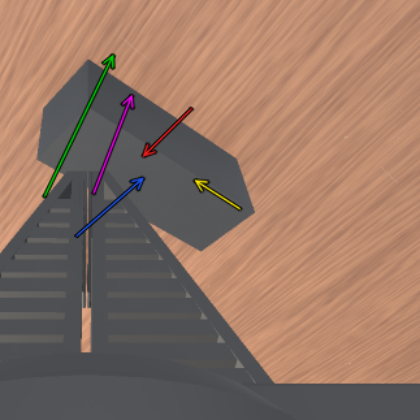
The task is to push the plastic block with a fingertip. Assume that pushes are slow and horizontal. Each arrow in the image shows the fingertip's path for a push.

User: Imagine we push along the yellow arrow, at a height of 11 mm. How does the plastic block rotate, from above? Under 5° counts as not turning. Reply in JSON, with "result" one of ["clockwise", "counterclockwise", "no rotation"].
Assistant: {"result": "no rotation"}
